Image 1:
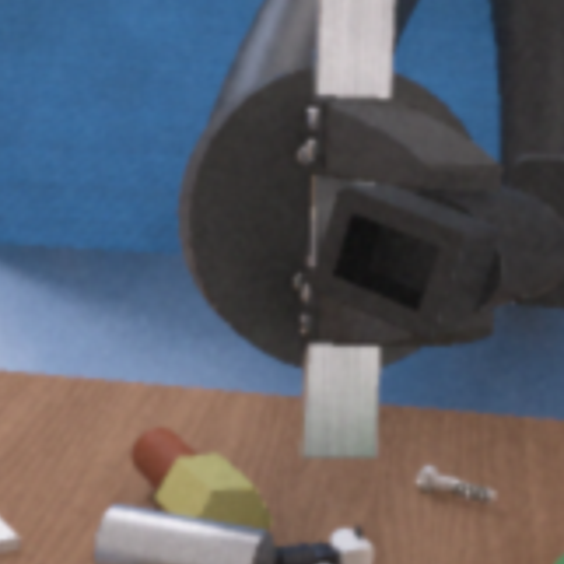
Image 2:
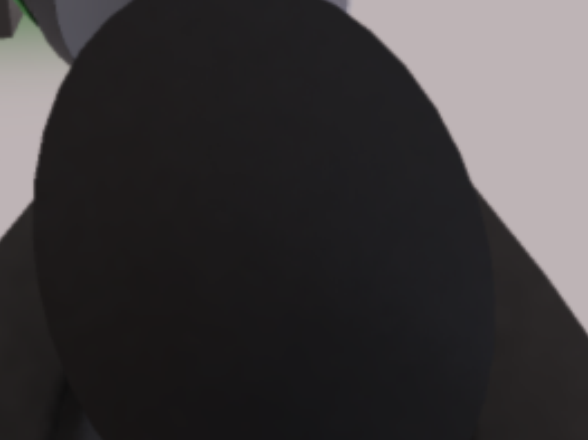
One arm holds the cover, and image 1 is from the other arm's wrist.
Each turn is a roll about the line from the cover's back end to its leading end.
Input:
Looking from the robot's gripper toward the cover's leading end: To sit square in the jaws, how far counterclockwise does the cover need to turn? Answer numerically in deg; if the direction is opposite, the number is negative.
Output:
-17
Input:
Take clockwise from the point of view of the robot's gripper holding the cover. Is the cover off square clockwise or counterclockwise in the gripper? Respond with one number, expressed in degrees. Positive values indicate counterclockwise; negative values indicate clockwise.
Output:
17
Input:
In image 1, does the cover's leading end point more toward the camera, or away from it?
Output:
toward
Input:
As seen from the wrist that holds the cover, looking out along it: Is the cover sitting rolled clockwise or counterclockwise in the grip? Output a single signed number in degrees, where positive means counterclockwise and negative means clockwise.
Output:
17
